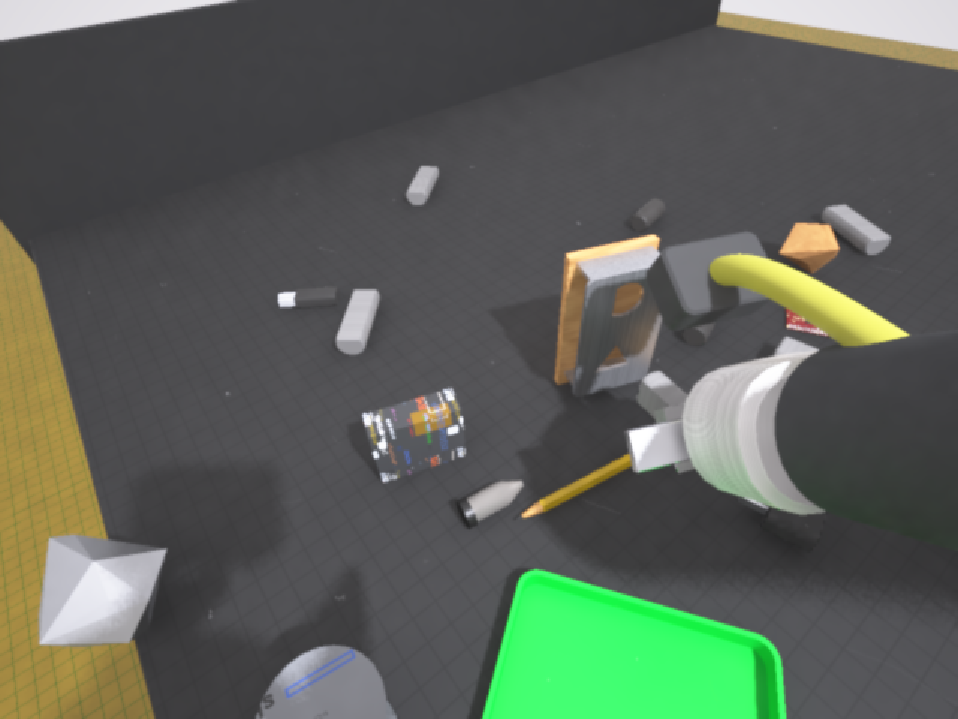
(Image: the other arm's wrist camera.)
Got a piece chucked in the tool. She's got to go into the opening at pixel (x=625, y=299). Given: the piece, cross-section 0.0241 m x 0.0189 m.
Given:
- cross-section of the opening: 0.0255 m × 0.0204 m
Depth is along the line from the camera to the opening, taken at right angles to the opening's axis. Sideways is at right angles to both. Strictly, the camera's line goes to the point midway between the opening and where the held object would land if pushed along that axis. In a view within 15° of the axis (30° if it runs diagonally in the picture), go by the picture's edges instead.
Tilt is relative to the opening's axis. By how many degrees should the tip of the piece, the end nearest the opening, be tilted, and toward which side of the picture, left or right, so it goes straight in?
9° to the right

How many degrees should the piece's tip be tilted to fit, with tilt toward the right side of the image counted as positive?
9°

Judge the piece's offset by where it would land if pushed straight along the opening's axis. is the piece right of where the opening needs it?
no

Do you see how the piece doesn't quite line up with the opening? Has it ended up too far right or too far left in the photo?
It's ended up too far left.

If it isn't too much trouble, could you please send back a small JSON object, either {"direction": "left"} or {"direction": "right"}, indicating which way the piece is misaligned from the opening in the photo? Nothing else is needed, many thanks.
{"direction": "left"}

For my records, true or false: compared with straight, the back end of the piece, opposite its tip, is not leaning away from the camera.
False

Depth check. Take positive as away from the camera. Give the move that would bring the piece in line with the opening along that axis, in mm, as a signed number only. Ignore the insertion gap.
-32.1

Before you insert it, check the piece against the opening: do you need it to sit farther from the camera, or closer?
Closer

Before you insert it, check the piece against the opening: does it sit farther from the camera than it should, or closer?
Farther
